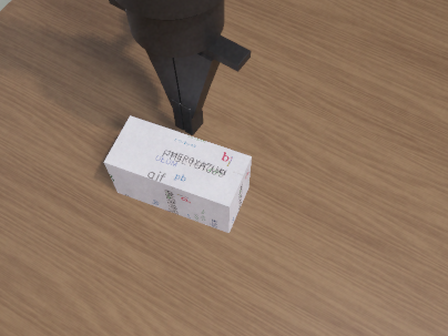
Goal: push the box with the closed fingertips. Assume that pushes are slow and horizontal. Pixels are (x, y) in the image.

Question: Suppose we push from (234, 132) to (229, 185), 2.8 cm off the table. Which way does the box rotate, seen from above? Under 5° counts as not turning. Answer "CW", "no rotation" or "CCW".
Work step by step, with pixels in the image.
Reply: In the image, it goes mostly down.
The center of mass is at (180, 175).
The push's line passes right of the center of mass.
Pushing down, right of the center of mass, turns it clockwise.
Answer: CW
